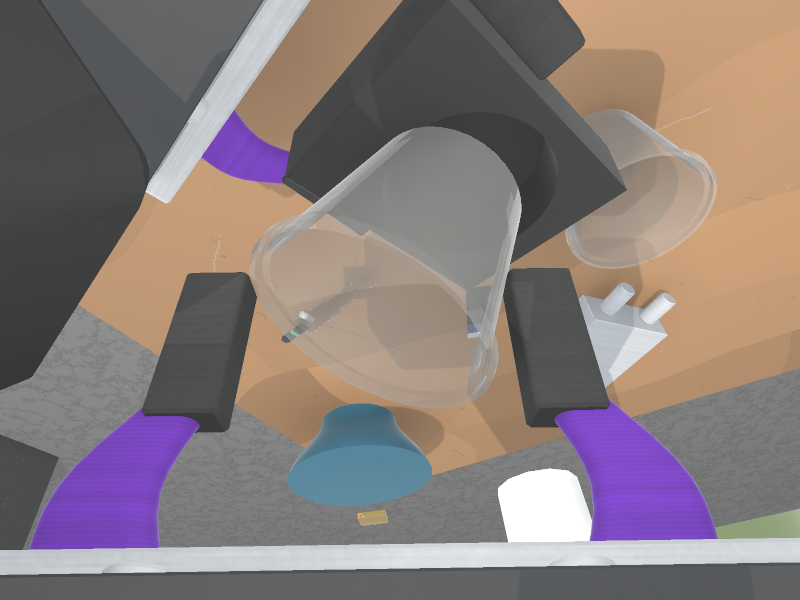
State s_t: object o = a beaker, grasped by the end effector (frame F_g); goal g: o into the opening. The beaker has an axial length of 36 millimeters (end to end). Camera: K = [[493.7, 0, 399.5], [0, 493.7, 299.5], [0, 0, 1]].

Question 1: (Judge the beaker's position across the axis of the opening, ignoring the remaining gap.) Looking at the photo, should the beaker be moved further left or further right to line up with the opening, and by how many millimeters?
Further right, 5.1 mm
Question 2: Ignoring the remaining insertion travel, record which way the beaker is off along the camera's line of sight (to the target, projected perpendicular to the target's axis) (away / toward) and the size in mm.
Toward, 5.0 mm
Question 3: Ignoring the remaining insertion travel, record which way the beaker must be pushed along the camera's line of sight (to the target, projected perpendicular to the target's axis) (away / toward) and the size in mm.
Away, 5.0 mm
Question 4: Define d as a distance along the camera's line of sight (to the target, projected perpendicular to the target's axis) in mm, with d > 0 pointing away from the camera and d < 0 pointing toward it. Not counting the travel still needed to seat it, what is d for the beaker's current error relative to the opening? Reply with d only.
-5.0
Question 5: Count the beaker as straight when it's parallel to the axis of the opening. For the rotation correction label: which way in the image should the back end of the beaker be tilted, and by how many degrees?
Right, 25°
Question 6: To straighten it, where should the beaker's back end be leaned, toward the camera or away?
It should be leaned away from the camera.
